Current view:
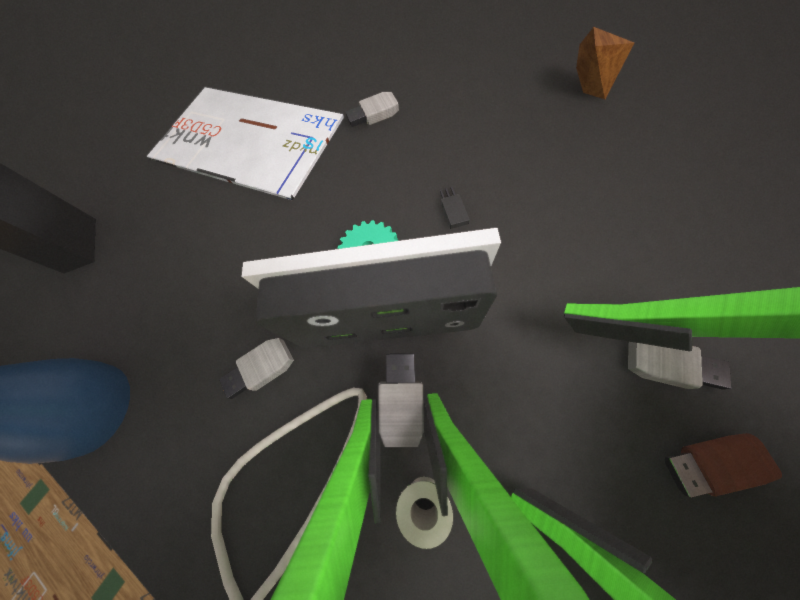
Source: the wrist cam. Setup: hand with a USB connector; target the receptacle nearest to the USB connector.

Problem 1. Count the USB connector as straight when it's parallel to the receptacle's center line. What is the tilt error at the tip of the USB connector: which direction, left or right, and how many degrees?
Right, 4.6°

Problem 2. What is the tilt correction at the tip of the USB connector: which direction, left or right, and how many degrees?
Left, 4.6°

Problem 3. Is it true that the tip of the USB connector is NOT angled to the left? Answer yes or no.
yes

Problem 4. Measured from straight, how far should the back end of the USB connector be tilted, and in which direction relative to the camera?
13.7°, toward the camera

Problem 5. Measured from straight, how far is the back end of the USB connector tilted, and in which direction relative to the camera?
13.7°, away from the camera
